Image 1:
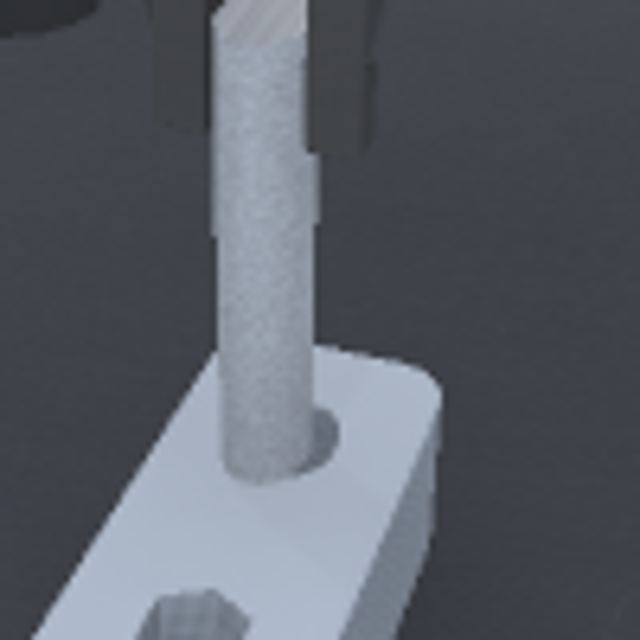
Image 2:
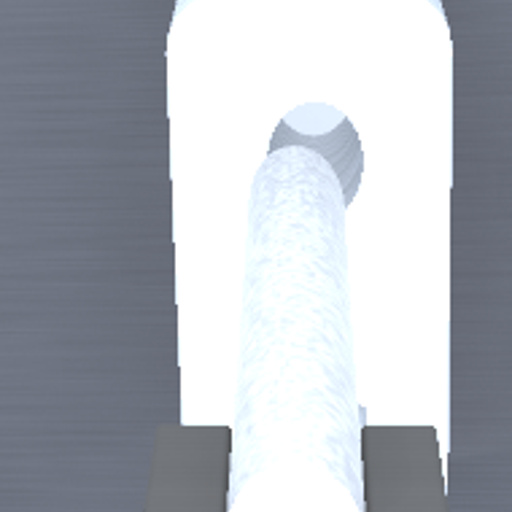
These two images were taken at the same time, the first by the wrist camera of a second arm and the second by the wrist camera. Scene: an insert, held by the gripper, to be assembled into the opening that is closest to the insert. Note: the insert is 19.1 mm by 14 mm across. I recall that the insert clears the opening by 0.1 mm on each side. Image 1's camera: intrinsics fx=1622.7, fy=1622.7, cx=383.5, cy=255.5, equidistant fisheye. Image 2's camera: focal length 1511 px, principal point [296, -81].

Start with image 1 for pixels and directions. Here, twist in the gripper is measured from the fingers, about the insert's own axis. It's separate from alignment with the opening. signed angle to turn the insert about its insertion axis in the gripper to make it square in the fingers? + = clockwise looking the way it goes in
+4°

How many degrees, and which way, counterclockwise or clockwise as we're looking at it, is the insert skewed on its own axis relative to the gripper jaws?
4 degrees counterclockwise

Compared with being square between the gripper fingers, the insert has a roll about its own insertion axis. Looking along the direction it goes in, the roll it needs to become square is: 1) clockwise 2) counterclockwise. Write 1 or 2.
1

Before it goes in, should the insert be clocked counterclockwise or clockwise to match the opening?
clockwise

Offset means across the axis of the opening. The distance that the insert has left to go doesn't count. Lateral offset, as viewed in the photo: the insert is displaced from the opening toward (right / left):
Left

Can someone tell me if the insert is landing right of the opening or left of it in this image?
It's landing left of it.

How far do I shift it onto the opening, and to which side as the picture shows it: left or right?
4.6 mm to the right

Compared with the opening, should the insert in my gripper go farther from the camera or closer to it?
It should go farther from the camera.
